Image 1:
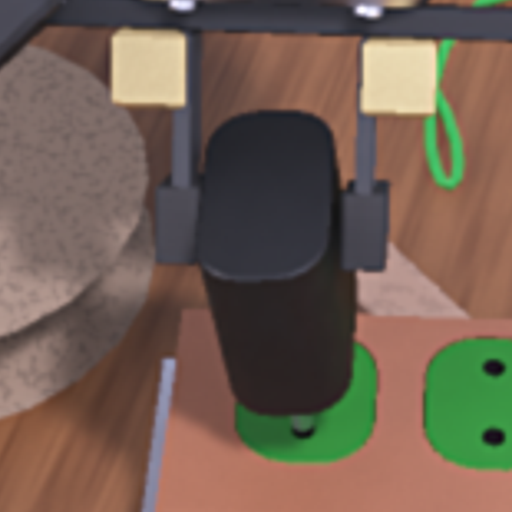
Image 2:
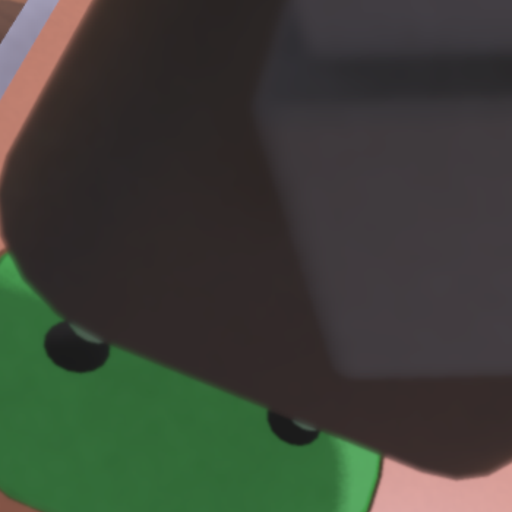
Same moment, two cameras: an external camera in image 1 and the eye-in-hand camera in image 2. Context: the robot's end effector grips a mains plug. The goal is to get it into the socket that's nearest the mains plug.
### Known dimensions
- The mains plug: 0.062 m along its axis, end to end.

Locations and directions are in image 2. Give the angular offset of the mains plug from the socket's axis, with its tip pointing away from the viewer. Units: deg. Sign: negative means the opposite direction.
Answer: 4
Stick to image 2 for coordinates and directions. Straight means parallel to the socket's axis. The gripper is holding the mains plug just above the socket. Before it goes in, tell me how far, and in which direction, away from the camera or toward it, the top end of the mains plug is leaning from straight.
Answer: 4 degrees, toward the camera
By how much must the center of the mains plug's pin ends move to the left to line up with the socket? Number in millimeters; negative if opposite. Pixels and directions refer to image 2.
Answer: 0.2
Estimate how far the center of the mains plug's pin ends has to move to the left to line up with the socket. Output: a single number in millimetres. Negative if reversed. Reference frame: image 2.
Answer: 0.2
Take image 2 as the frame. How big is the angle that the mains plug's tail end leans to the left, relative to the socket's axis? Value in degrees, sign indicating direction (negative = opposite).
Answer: -7
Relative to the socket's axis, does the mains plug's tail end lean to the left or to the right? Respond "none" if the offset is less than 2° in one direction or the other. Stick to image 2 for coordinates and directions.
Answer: Right
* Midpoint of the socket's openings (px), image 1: (306, 395)
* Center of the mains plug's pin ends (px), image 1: (306, 385)
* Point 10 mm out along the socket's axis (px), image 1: (305, 363)
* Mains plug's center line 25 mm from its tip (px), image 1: (291, 312)
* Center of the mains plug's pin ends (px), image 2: (205, 366)
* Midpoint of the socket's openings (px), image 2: (190, 384)
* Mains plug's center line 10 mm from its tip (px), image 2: (259, 314)
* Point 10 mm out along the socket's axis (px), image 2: (233, 320)
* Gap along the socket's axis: 3.1 mm
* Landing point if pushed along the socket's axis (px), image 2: (192, 385)
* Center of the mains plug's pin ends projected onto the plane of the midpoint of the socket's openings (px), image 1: (306, 395)
